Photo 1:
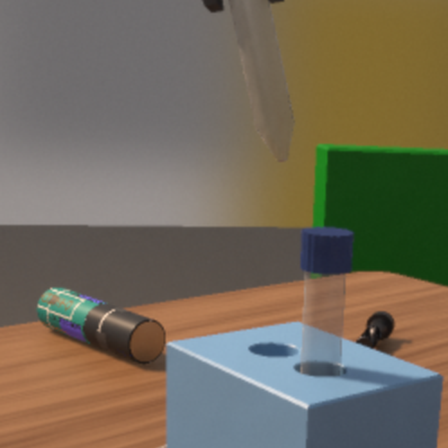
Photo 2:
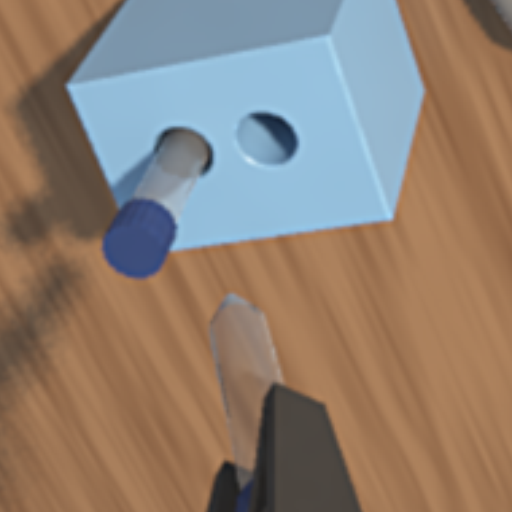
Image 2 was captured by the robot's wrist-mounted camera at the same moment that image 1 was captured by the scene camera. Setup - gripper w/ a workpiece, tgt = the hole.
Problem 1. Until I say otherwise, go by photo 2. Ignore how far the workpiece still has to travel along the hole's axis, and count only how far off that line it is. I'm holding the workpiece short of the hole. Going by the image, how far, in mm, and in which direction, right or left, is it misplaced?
4.9 mm, right
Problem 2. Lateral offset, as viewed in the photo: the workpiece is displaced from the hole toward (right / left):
Right
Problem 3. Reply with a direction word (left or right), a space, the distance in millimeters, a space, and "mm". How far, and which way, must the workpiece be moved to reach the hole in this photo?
left 4.9 mm
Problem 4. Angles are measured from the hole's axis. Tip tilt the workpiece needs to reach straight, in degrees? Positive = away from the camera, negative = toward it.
-14°
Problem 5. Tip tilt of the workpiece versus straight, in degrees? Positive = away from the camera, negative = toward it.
+14°
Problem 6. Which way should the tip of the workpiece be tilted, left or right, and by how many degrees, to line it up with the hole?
Right, 18 degrees
